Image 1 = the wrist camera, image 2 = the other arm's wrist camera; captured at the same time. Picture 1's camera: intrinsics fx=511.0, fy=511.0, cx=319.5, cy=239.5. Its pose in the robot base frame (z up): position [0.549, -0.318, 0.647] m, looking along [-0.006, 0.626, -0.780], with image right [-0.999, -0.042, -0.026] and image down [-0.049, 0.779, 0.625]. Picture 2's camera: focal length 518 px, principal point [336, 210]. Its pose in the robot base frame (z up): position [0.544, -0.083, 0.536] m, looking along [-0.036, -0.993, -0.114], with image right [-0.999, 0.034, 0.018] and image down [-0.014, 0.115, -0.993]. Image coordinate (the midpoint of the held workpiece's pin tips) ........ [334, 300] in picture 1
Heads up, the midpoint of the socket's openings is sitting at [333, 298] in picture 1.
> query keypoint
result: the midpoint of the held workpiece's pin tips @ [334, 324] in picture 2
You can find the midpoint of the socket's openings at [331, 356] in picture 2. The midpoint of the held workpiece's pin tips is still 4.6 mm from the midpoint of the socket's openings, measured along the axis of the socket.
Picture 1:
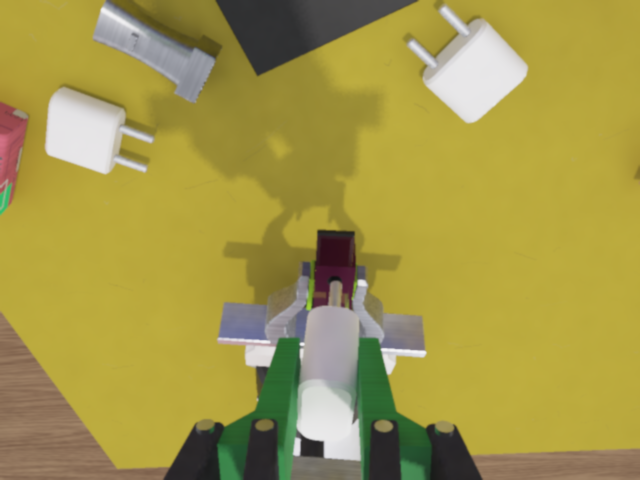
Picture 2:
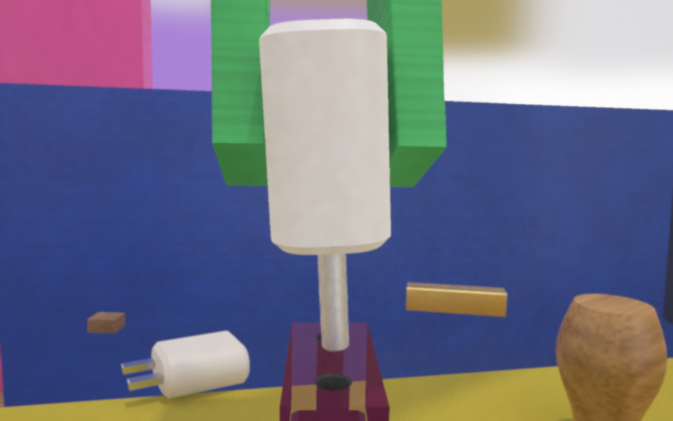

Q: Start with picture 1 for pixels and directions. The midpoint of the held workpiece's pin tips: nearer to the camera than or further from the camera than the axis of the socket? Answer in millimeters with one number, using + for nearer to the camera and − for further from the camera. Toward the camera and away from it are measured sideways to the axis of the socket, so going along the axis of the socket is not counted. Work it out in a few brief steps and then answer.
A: Picture 1: tip at [334, 300], socket at [333, 298]
Picture 2: tip at [334, 324], socket at [331, 356]
Let g be the gap along the axis, d the offset away from picture 1's camera, and s the offset to the right in picture 1
s ≈ 0.6 mm
In picture 1 it looks 0.9 mm out along the axis: 0.72 g + 0.69 d = 0.9
In picture 2 it looks 5.5 mm out along the axis: 0.92 g - 0.39 d + 0.03 s = 5.5
Solving: g = 4.5 mm, d = -3.4 mm
=> 3.4
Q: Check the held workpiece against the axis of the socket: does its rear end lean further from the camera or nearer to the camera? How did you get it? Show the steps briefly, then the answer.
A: If it were straight, the held workpiece would be seen about 46° from end-on
It's seen about 49° from end-on
Its rear end leans 49 - 46 = 3° further from the camera, so its tip points nearer to the camera
=> further
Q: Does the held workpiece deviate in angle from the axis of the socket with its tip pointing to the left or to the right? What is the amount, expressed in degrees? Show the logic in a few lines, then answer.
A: Tip at [334, 300]
30 mm back along its center line: [329, 364]
If it were straight, that would be at [334, 363]
The difference has a component of 5.1 px to the left
At about 2.86 px/mm, that's 5.1 / 2.86 = 1.8 mm
Its rear end leans asin(1.8 / 30) = 3° that way, so its tip points to the right
=> 3° right
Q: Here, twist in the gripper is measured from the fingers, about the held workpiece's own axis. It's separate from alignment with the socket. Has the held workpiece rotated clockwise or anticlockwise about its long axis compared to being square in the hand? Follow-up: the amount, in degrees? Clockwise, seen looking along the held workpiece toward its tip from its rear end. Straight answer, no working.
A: 4° clockwise
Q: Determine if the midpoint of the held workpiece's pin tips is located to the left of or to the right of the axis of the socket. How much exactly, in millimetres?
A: 0.6 mm right
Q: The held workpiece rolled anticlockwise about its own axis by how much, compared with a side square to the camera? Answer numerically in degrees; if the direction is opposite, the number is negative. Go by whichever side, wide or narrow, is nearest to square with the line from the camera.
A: 0
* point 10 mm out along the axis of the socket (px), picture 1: [333, 316]
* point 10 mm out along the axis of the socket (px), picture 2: [332, 301]
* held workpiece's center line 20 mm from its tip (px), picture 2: [329, 215]
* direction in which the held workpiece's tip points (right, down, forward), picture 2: [0.04, 0.98, 0.17]
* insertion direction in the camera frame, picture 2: [-0.02, 0.99, 0.13]
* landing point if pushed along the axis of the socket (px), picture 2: [333, 349]
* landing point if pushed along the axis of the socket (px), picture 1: [334, 292]
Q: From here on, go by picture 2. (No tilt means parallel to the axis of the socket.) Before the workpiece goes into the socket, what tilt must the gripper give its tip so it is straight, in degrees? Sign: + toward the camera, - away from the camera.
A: +2°
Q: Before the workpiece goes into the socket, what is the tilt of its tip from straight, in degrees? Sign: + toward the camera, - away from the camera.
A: -2°
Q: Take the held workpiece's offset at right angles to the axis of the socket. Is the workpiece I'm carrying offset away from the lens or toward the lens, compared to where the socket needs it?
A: It's offset away from the lens.
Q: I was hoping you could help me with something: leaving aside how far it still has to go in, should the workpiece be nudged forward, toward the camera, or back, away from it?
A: forward
